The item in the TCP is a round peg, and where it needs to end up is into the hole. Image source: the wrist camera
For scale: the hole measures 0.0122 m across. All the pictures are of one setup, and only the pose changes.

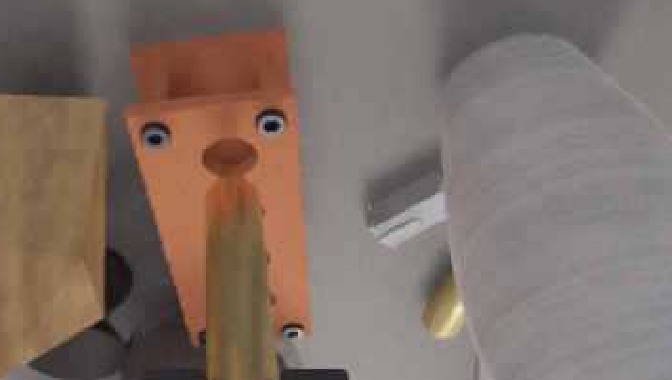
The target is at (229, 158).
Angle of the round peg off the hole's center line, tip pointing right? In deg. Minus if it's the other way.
0
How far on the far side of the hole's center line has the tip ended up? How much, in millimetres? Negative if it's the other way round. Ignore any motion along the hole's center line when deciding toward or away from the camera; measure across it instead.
0.0
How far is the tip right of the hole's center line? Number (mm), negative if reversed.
0.0
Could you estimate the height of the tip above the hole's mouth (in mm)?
4.8 mm

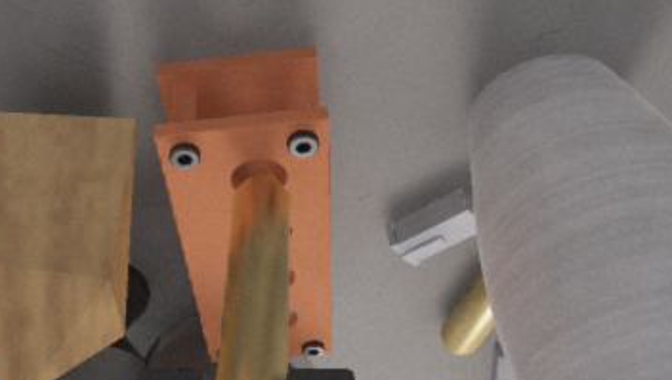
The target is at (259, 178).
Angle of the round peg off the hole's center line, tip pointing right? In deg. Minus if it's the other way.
6
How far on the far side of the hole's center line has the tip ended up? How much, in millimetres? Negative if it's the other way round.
-1.8
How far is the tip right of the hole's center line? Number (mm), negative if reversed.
1.0
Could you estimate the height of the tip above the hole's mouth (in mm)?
0.4 mm

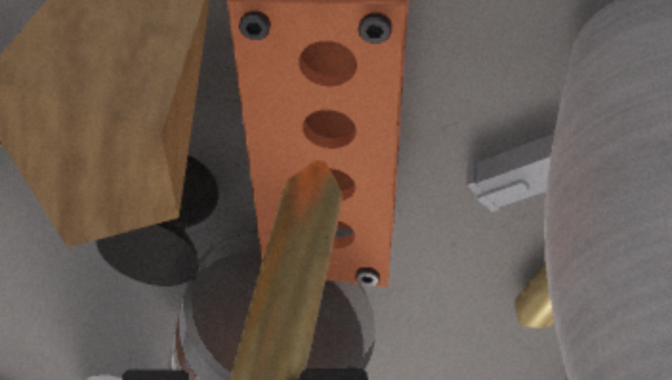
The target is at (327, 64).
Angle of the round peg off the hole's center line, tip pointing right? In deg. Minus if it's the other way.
3
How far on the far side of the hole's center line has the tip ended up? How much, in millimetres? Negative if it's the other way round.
11.5
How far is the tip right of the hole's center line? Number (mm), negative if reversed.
2.5
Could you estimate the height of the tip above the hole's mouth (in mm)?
18.6 mm

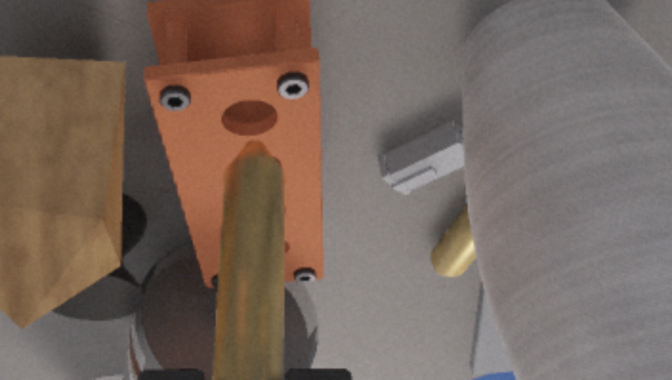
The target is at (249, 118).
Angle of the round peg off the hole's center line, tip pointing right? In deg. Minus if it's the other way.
5
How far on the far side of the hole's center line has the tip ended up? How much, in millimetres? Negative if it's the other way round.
-4.1
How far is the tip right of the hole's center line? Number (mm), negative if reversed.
0.8
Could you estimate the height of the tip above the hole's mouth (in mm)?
10.4 mm
